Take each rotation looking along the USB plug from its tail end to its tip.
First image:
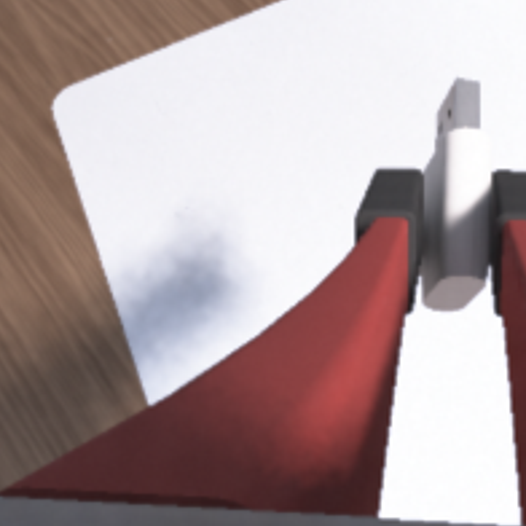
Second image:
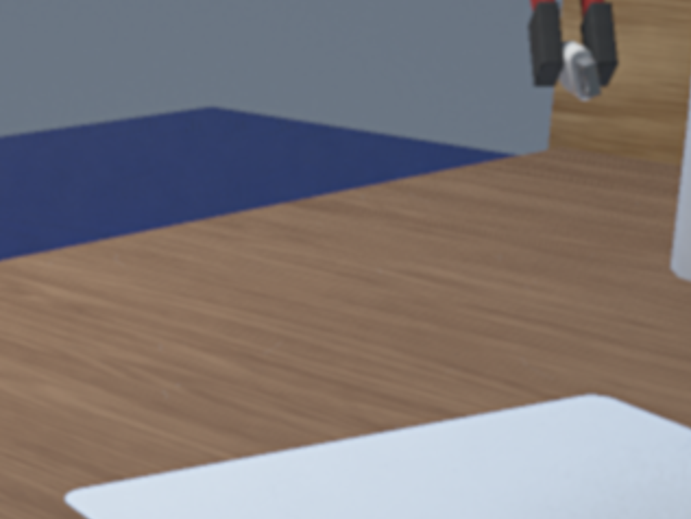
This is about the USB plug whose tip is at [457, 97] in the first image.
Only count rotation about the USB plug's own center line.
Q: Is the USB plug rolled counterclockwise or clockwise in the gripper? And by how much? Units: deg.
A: clockwise, 18°
